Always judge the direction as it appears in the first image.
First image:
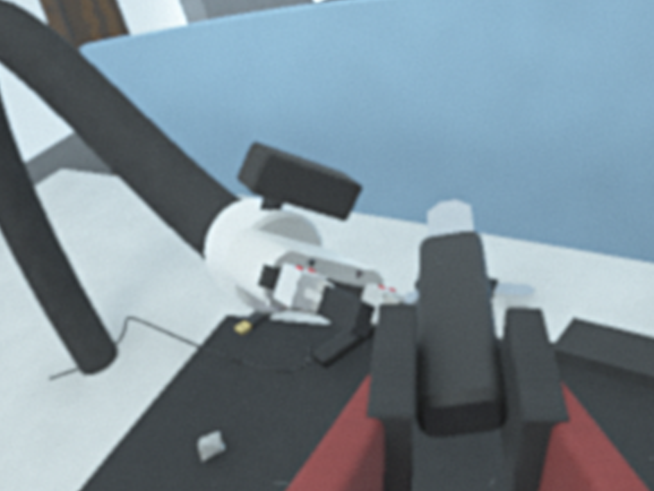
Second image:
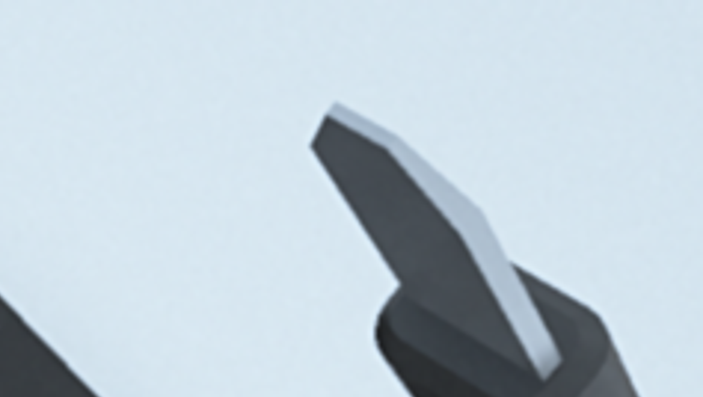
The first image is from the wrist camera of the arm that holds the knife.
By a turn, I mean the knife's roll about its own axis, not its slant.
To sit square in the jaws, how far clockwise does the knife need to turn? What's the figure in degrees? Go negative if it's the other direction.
12
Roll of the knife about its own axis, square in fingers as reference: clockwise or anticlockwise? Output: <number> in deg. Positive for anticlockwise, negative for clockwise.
12
